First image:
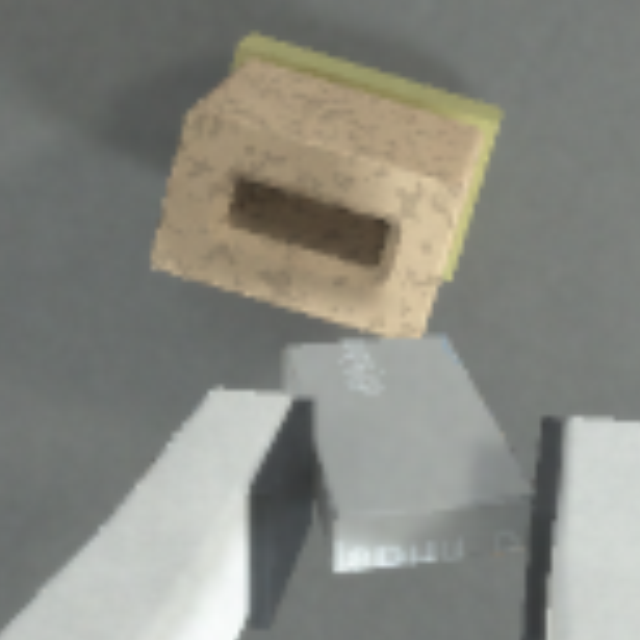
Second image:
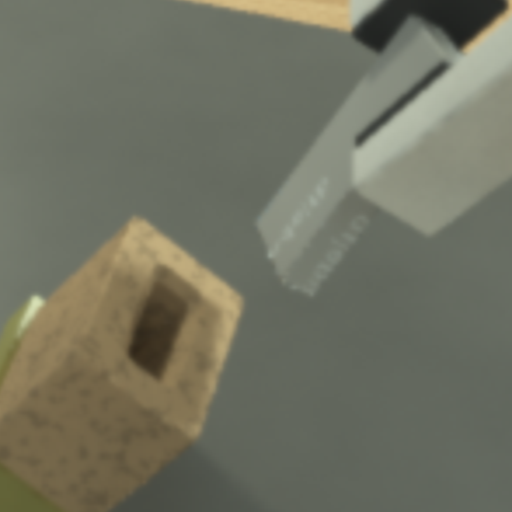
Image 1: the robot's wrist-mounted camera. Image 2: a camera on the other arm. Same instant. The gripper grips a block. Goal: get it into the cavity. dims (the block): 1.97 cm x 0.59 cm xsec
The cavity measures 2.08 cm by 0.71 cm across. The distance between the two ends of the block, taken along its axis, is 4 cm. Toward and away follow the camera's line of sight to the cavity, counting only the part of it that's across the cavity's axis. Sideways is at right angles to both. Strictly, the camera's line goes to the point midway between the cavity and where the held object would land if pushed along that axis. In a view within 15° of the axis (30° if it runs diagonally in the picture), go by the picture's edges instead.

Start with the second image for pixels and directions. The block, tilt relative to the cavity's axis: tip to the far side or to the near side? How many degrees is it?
Near side, 16.4 degrees

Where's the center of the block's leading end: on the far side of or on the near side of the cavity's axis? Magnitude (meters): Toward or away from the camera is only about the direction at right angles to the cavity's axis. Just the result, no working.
Far side, 0.0151 m

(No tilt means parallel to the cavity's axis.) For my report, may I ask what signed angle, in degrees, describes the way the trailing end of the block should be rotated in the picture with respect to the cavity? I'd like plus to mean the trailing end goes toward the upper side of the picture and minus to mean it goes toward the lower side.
-11.7°

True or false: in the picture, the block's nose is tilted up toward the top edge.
False

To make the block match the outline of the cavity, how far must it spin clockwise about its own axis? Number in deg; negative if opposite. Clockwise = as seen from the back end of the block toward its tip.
12.9

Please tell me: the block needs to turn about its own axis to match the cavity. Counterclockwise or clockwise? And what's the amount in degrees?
Clockwise, 12.9 degrees
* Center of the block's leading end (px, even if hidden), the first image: (365, 361)
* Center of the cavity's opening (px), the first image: (304, 228)
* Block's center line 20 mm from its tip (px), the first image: (397, 437)
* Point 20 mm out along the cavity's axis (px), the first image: (266, 289)
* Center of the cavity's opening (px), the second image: (165, 324)
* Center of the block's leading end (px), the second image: (281, 259)
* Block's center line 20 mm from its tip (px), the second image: (360, 156)
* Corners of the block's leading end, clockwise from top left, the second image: (256, 225), (282, 239), (308, 295), (281, 281)
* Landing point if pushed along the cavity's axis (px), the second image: (225, 307)
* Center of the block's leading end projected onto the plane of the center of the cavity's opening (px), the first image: (384, 316)

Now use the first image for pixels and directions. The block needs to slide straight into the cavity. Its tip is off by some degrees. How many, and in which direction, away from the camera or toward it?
10.1 degrees, away from the camera.

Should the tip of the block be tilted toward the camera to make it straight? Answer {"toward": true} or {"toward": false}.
{"toward": true}
